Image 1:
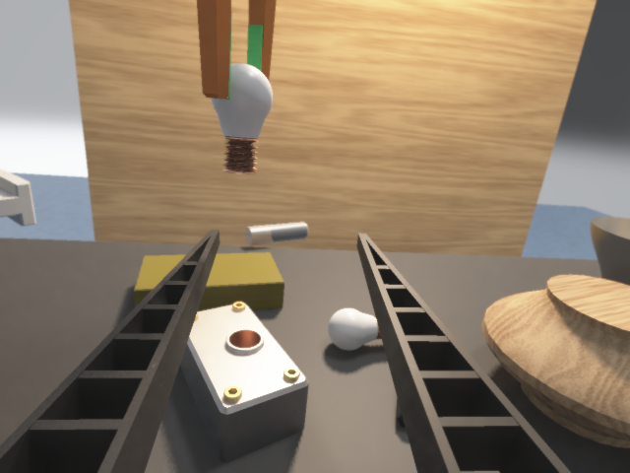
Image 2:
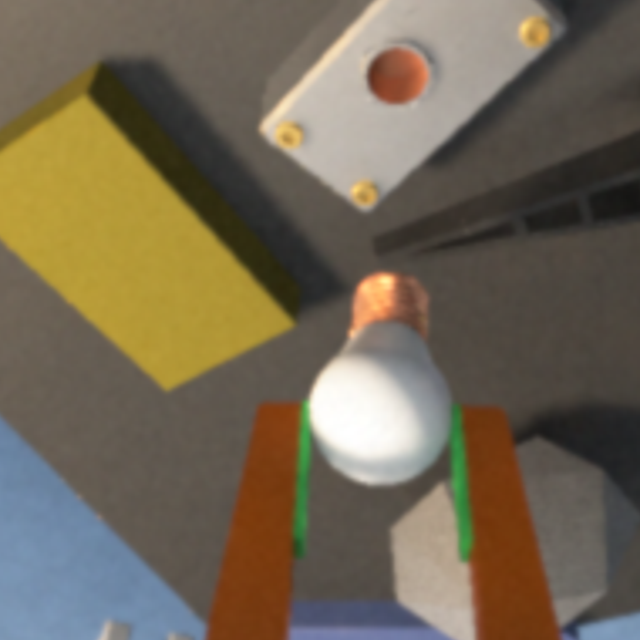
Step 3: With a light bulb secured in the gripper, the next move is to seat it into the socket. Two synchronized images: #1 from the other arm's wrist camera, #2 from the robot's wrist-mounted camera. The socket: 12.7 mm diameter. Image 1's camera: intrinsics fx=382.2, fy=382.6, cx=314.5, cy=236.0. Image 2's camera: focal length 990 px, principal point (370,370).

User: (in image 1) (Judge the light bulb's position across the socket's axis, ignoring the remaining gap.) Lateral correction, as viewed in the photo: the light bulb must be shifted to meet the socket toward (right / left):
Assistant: Right
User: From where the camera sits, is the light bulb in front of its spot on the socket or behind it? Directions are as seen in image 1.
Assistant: behind
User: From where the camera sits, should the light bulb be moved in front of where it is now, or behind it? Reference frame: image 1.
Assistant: in front
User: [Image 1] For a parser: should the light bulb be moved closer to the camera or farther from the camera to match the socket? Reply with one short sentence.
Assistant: It should be moved closer to the camera.
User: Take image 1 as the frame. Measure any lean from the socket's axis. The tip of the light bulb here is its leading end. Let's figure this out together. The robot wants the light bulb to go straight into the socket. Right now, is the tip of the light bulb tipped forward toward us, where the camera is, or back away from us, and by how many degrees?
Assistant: Forward toward us, 5 degrees.
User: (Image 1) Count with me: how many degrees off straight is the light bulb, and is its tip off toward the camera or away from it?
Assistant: 5 degrees, toward the camera.
